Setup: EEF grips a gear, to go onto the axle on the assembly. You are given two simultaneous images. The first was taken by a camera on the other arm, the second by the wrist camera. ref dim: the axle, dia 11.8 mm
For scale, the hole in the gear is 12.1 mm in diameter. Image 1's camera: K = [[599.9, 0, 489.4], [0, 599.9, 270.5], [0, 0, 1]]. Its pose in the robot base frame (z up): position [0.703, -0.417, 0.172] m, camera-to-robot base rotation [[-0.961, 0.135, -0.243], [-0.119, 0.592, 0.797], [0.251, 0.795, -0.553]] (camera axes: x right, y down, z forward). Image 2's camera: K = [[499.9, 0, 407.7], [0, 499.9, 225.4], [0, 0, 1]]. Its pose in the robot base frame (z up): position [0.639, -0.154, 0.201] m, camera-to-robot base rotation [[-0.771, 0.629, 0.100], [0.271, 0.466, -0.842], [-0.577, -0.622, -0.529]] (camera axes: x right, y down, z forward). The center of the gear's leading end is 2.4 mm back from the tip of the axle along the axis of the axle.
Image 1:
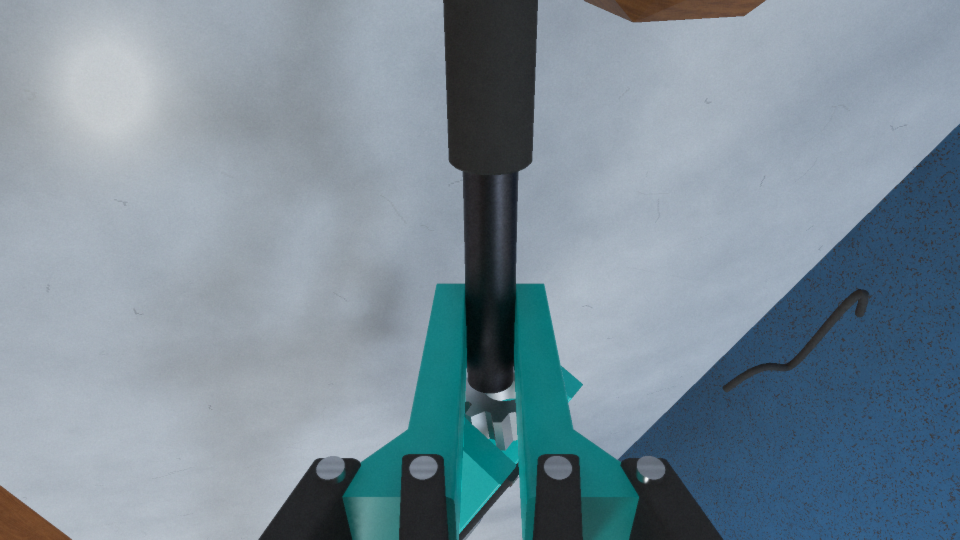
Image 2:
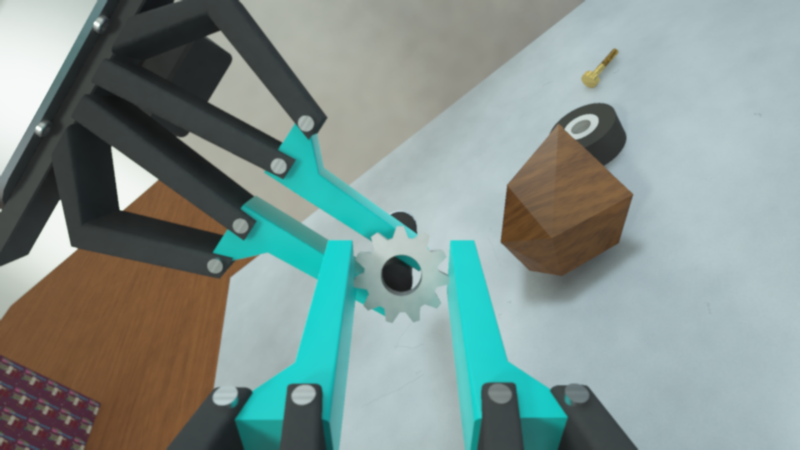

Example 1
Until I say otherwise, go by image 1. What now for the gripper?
Tilt the gear's back end 7° left and 4° farther from the camera, pivoting on its leading end. Move the gear 4 mm left. Then slide it straight on.
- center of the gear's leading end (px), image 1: [507, 386]
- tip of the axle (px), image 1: [490, 378]
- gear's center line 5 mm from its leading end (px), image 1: [509, 401]
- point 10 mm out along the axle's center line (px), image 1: [490, 408]
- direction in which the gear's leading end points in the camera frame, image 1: [-0.13, -0.90, -0.42]
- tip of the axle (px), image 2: [394, 281]
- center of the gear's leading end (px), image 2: [401, 272]
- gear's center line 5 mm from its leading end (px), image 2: [401, 274]
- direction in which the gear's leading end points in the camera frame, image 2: [-0.01, -0.01, 1.00]
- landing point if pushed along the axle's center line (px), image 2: [401, 270]
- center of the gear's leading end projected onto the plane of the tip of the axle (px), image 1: [507, 378]
